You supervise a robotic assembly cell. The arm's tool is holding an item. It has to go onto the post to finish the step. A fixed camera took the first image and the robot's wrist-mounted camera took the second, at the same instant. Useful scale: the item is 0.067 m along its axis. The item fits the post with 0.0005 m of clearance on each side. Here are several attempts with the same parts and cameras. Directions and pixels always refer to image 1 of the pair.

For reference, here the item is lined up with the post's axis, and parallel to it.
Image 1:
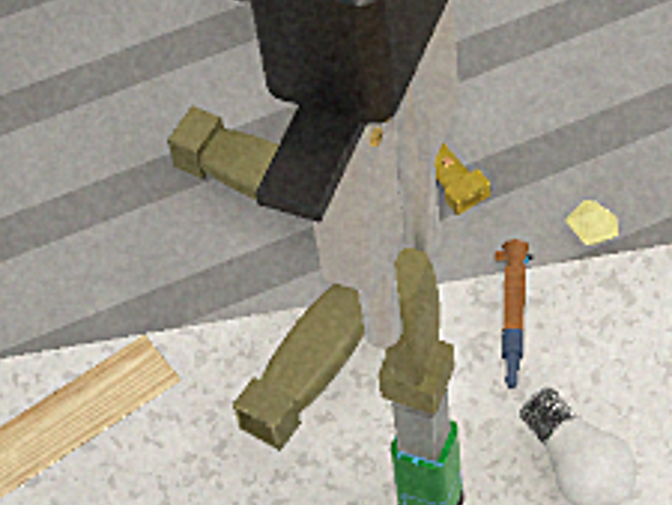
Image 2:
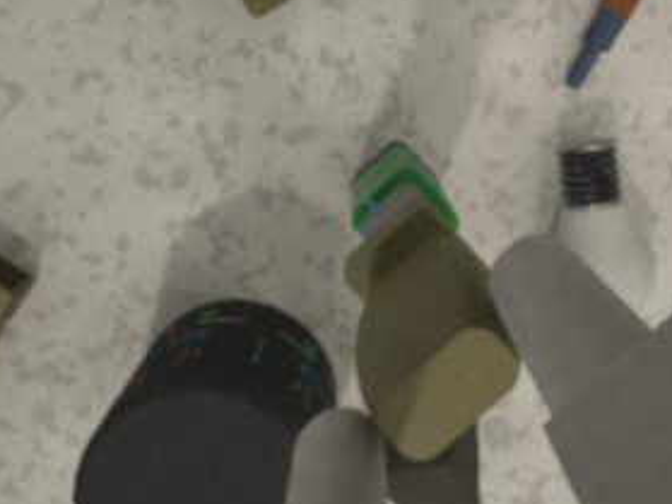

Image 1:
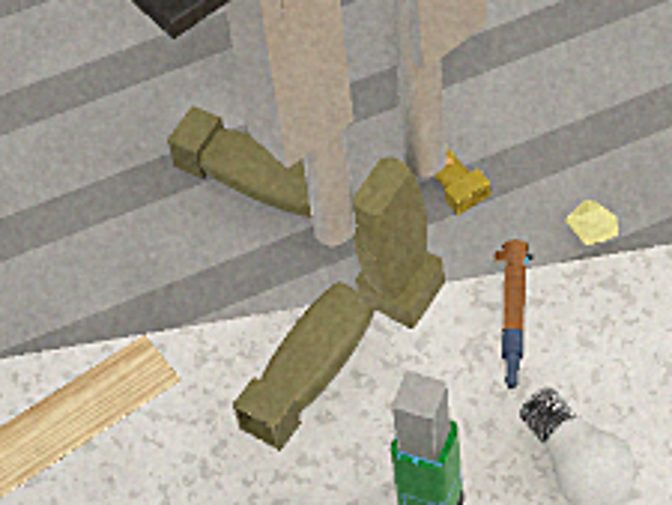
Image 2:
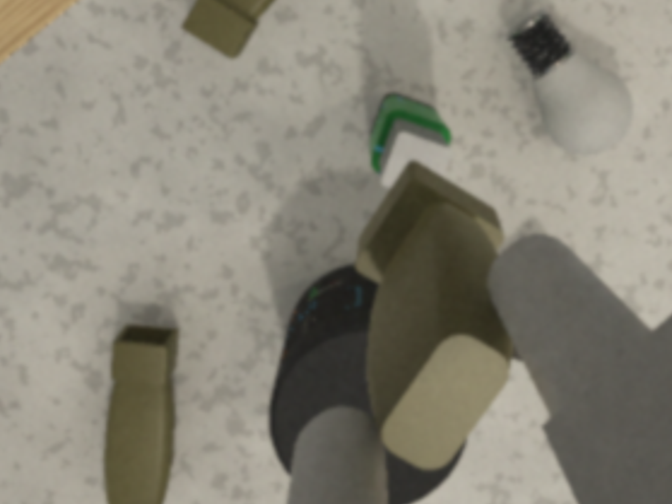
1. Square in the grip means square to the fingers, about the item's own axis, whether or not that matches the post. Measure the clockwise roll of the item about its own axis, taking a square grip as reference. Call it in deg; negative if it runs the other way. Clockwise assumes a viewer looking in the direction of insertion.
-16

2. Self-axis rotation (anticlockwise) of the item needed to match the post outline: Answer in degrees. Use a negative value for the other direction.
+12

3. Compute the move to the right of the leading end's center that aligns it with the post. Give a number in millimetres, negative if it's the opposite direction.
+1.6

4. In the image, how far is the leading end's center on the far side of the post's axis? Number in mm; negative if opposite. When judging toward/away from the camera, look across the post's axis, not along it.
-0.2

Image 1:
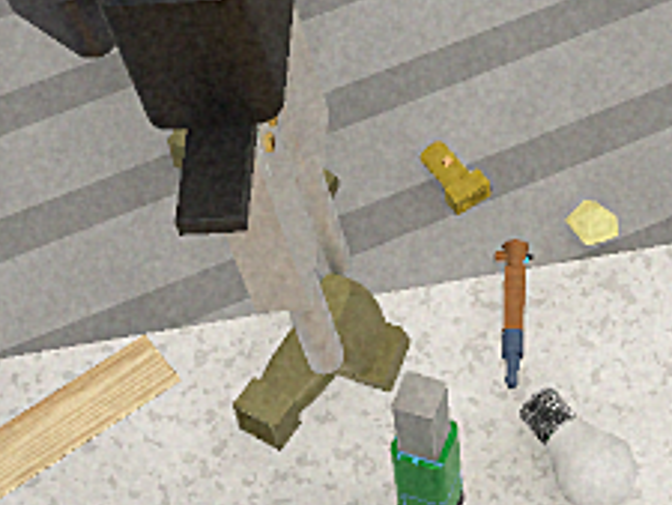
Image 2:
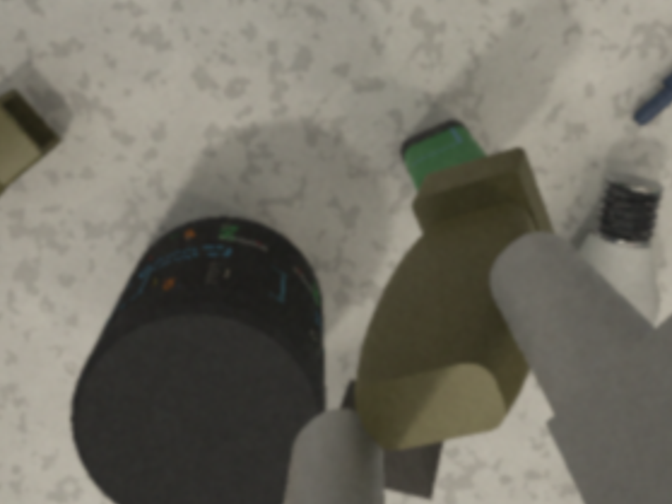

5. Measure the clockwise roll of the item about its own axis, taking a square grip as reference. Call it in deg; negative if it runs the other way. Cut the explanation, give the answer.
+22

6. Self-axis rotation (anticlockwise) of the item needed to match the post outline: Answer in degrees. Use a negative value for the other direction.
+3

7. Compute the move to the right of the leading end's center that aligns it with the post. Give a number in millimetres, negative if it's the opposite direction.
+13.0

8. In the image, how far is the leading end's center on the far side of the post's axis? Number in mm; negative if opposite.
+8.8

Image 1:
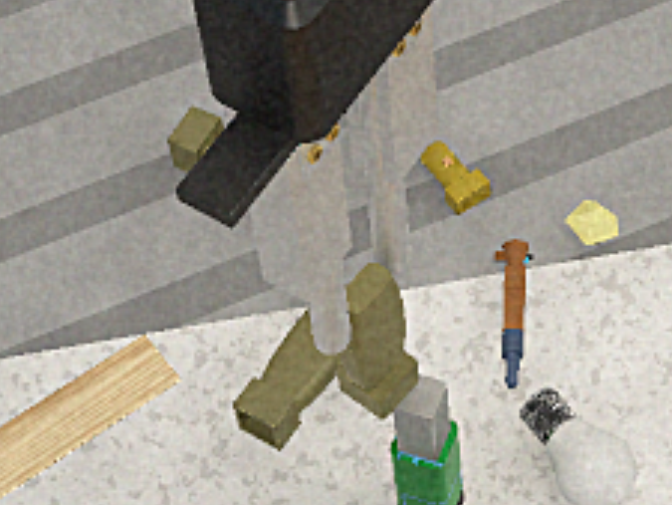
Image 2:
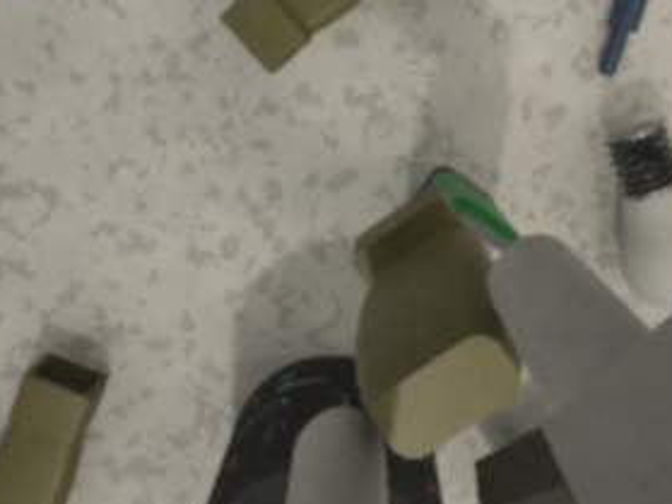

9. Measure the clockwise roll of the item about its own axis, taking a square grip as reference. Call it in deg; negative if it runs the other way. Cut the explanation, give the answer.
+7

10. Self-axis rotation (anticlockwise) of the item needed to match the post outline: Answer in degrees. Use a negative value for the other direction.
+19

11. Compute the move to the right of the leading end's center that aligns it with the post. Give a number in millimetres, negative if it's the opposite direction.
+12.6

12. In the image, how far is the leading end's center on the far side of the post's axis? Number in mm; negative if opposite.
+5.3

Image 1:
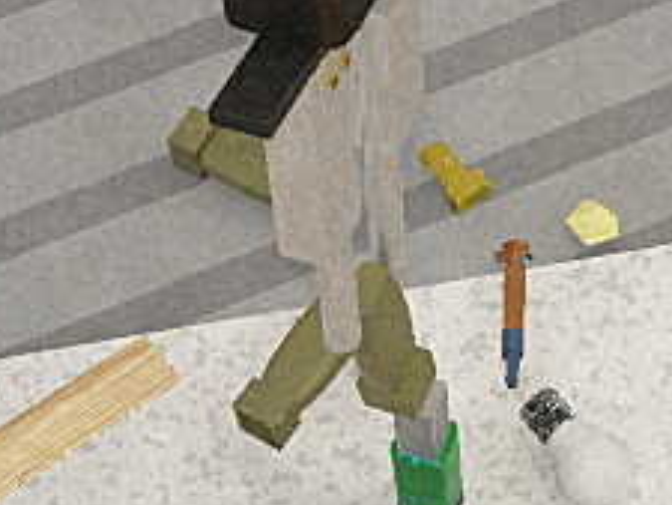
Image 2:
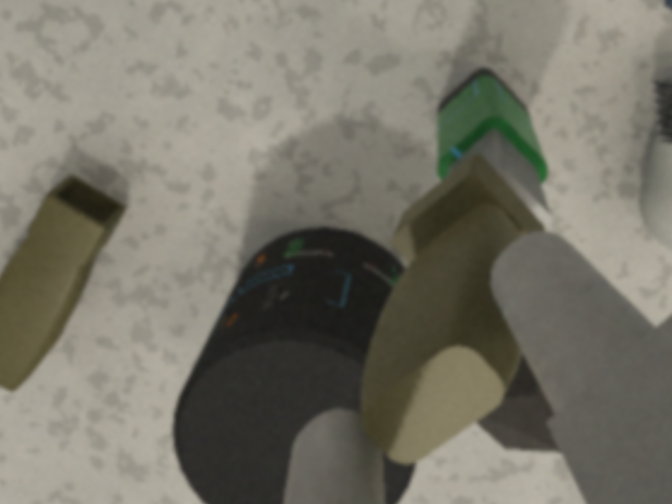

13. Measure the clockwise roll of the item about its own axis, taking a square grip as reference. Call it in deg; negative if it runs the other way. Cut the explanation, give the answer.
+1

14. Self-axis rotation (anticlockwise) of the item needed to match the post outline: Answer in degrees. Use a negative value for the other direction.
+2

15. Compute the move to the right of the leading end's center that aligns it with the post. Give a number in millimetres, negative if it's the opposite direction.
+5.9

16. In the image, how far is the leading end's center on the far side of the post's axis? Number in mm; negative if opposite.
-0.2

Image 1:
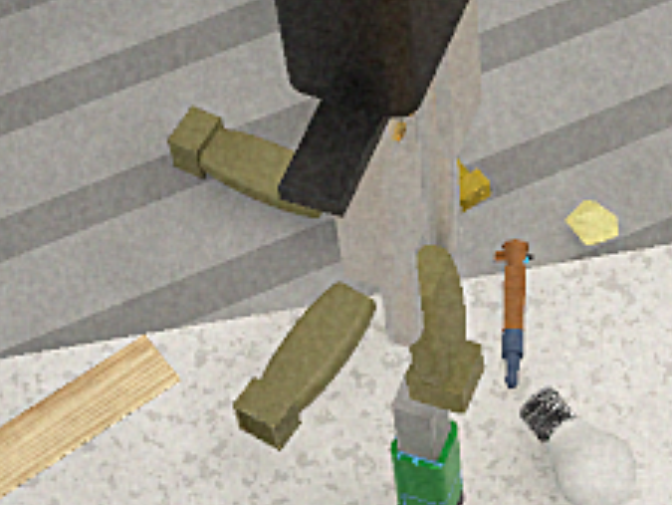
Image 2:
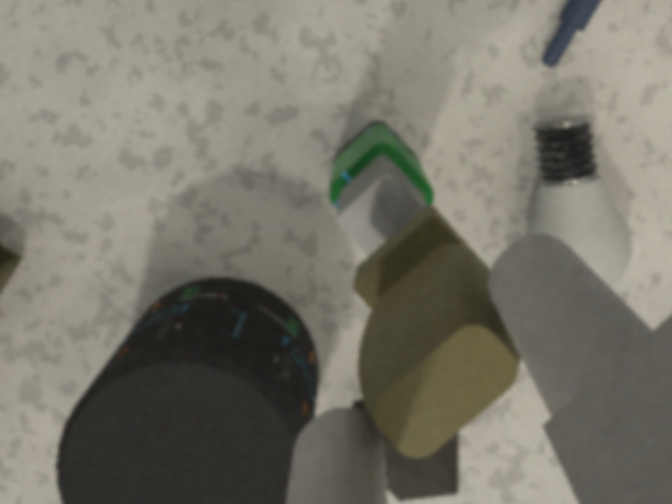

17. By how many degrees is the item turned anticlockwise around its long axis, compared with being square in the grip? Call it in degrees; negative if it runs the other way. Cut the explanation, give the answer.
-1

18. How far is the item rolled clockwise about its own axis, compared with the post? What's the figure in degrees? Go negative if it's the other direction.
+1

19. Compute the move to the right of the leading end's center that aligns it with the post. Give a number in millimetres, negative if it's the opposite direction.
-9.4

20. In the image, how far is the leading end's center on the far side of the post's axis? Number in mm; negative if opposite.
-4.2
